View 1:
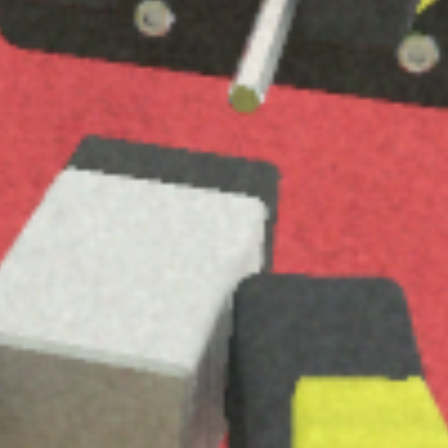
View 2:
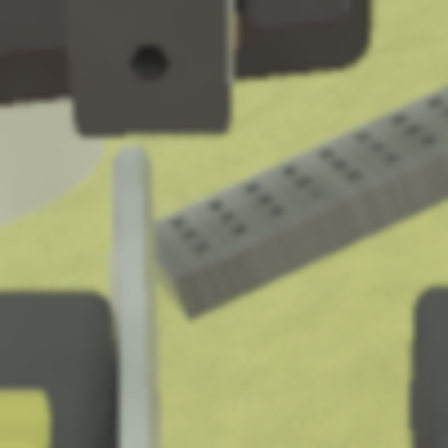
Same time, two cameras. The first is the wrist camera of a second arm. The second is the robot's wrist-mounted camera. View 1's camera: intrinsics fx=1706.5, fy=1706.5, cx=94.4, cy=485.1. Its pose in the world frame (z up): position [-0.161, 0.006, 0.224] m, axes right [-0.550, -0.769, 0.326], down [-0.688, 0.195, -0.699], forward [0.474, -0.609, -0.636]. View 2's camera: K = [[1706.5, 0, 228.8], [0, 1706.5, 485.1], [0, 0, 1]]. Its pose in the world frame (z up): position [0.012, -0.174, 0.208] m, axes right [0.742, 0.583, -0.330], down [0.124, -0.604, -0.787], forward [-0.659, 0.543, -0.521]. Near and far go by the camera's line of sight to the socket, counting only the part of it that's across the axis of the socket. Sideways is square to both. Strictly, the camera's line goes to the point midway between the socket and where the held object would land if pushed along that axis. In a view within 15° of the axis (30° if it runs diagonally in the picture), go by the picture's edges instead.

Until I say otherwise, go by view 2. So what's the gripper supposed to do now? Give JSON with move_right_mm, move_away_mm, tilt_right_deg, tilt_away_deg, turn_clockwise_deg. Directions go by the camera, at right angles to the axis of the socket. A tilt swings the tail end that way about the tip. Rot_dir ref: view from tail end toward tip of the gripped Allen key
{"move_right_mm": 0.1, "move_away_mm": 0.0, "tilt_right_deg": -4, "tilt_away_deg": -1, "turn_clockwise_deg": 0}
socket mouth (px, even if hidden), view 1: [174, 236]
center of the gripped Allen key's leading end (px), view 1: [245, 99]
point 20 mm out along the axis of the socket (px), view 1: [235, 114]
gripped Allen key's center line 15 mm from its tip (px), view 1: [270, 29]
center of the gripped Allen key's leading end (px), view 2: [132, 160]
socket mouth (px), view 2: [149, 62]
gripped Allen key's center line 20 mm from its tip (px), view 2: [133, 279]
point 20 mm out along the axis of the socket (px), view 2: [136, 146]
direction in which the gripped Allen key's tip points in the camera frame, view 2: [-0.05, -0.55, 0.83]
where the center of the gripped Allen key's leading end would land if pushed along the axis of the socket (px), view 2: [147, 62]
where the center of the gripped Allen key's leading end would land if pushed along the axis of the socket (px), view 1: [176, 236]

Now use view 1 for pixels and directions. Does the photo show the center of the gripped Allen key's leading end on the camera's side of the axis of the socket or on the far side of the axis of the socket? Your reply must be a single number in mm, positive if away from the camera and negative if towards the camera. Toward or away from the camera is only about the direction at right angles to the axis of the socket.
-0.1

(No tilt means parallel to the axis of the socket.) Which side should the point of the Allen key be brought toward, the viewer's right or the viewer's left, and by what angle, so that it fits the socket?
The viewer's left, 2.9°

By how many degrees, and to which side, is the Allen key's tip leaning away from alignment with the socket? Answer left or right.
2.9 degrees, right
